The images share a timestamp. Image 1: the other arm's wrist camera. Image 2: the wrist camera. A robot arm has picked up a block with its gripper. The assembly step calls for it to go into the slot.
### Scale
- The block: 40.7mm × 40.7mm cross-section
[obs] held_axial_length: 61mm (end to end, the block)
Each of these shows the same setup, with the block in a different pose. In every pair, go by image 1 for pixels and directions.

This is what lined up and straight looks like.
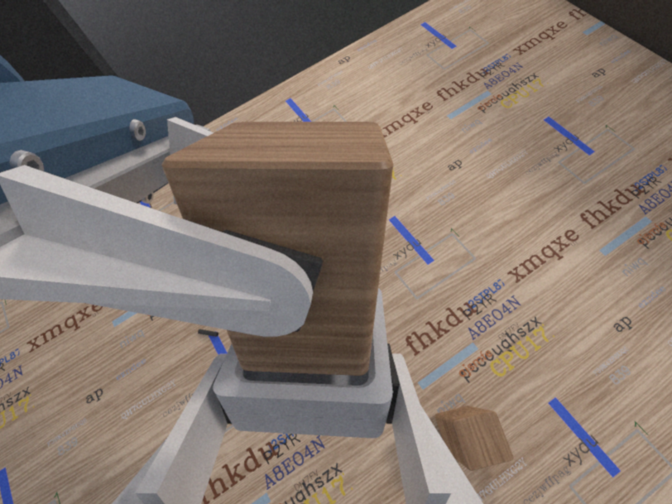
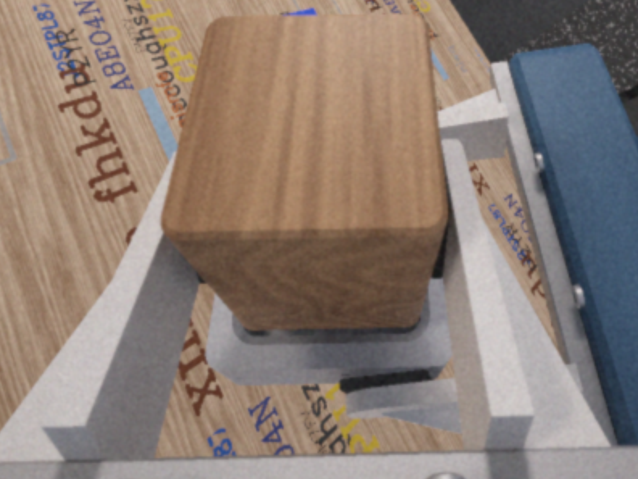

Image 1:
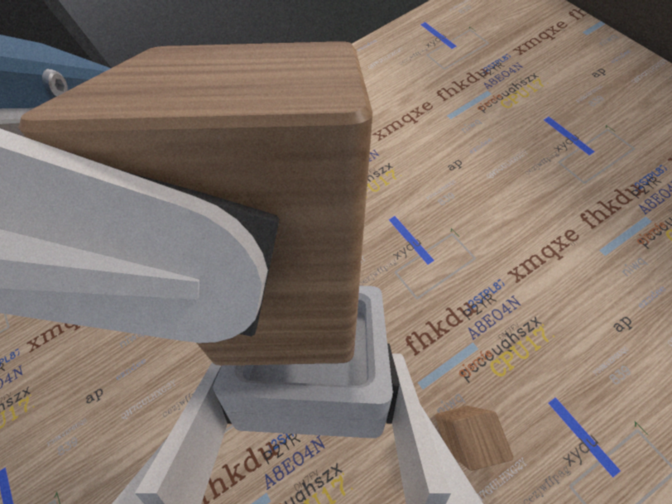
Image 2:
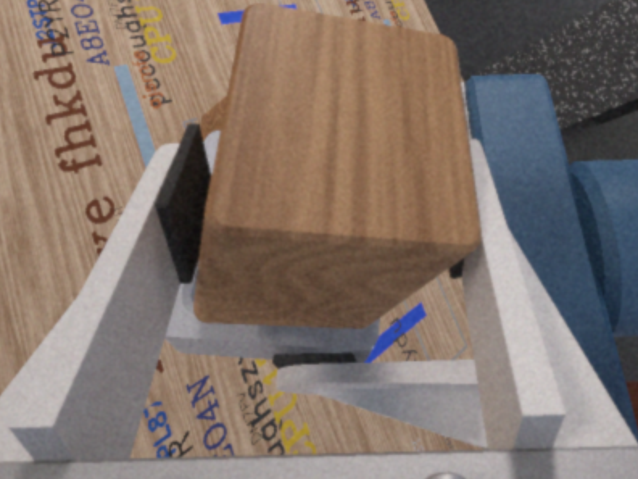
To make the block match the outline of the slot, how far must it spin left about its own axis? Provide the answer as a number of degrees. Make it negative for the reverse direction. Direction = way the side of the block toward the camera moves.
3.8
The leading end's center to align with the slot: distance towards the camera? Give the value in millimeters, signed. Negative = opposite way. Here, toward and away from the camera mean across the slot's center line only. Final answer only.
-2
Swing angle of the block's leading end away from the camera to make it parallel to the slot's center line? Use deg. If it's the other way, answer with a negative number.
-10.1
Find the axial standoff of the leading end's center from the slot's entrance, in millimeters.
15

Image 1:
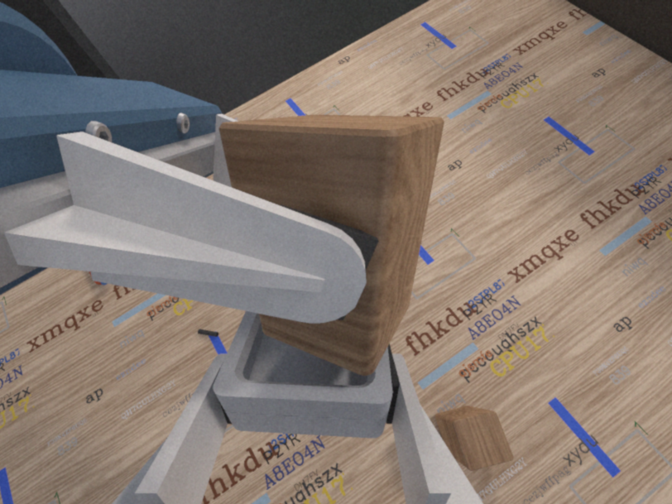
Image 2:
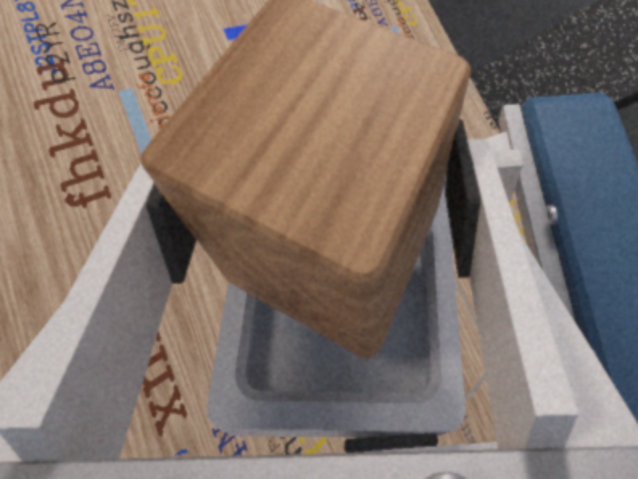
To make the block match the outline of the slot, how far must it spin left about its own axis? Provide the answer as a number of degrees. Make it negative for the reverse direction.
-25.3
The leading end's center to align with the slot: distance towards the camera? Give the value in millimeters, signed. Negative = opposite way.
1
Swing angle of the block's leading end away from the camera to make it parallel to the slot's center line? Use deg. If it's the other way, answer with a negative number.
4.8
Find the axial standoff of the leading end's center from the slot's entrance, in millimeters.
4

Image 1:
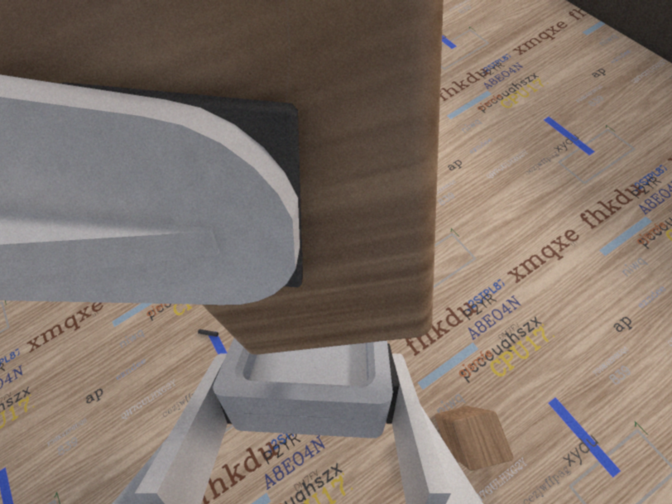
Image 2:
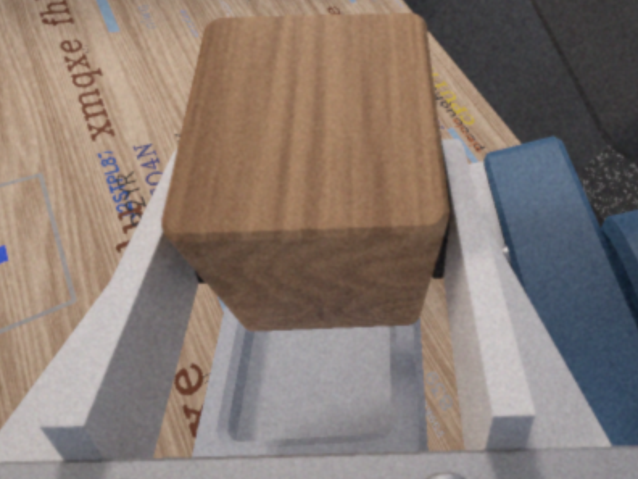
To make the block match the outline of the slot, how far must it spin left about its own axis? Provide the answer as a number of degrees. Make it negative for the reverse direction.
0.9
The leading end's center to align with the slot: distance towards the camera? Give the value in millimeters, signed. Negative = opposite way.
-13
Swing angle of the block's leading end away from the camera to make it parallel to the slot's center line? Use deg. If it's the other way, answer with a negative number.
-7.6
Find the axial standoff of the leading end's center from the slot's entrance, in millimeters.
33

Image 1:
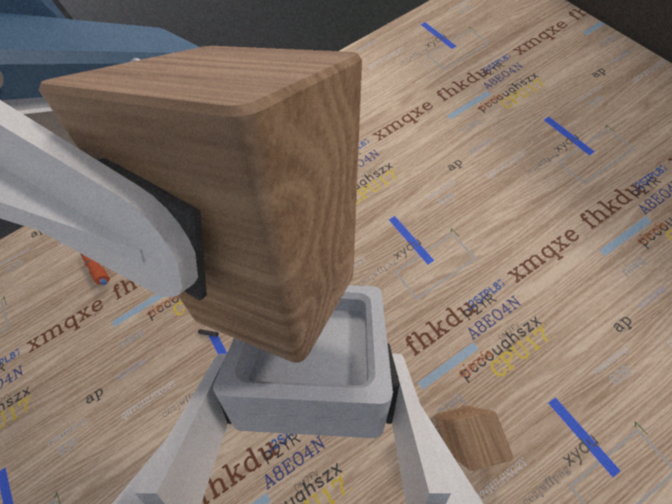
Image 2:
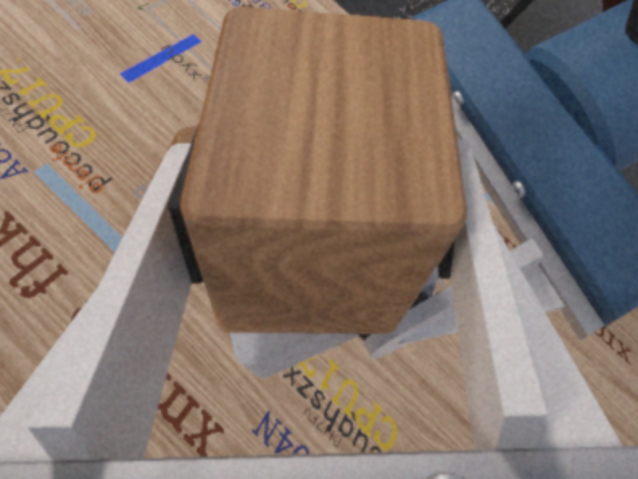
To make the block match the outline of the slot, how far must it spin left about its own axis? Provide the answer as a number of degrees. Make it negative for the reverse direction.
-21.1
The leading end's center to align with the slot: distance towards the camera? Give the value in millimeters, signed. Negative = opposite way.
5
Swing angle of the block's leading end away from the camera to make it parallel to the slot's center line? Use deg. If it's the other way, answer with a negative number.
-7.5
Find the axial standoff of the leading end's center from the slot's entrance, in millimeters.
15

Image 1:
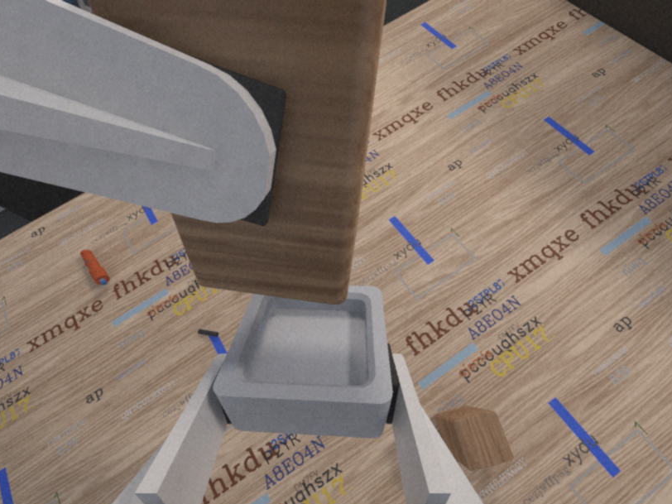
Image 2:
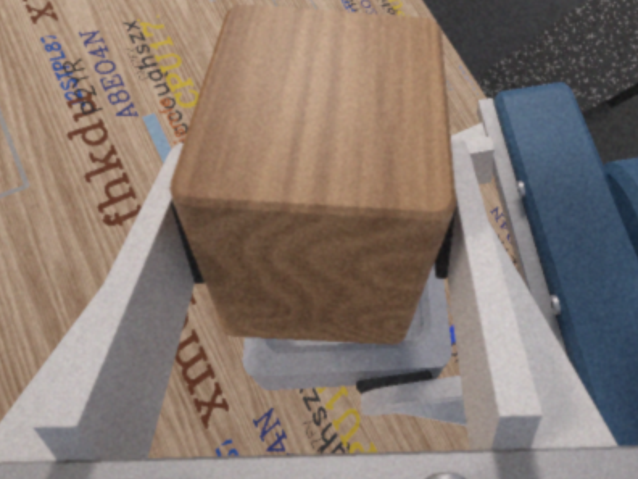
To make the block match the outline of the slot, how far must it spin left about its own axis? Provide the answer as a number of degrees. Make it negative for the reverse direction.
-4.2
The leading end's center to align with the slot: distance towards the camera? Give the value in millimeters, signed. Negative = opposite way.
7
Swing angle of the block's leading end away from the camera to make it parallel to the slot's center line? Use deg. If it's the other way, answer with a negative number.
-4.4
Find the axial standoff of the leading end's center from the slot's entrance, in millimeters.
29
